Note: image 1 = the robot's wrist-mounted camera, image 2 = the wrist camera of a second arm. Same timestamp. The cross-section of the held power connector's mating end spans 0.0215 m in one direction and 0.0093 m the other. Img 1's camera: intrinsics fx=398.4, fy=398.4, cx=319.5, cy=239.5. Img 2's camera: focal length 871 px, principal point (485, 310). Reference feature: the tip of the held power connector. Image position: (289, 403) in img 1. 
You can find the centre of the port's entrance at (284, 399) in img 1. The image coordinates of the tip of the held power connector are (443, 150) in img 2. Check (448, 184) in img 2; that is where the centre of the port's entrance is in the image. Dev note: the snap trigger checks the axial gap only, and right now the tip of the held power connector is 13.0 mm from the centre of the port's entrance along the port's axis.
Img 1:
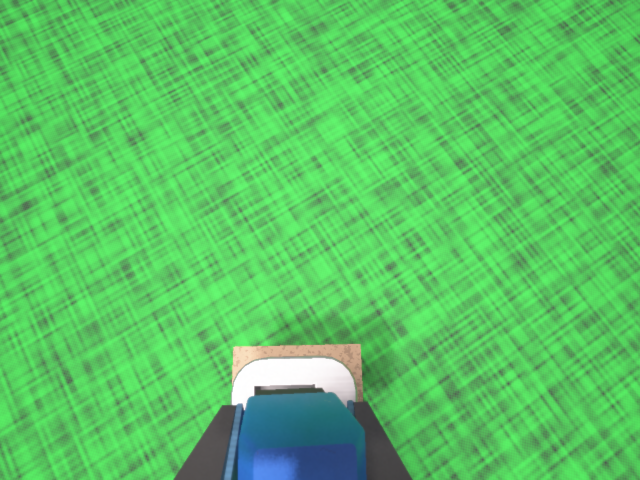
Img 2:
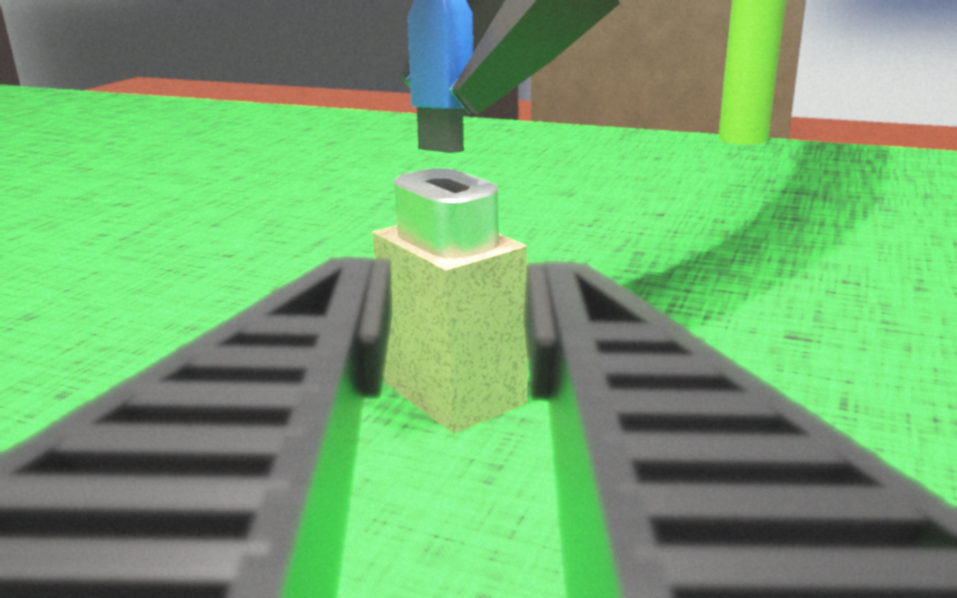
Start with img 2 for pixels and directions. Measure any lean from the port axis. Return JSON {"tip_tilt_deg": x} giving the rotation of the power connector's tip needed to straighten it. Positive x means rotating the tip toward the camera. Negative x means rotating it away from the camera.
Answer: {"tip_tilt_deg": -9}
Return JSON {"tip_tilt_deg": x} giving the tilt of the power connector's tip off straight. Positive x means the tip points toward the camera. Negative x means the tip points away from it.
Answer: {"tip_tilt_deg": 9}
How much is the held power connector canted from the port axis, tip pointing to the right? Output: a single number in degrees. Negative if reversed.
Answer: -1
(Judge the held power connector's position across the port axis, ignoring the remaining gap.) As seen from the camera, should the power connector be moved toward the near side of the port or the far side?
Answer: near
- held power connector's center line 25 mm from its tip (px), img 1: (294, 426)
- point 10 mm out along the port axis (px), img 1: (282, 403)
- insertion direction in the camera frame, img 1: [-0.01, 0.26, 0.96]
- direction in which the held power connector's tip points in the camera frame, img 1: [-0.13, 0.16, 0.98]
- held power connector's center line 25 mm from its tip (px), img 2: (441, 83)
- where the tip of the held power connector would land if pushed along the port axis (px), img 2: (444, 183)
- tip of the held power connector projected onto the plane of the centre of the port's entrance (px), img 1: (291, 398)
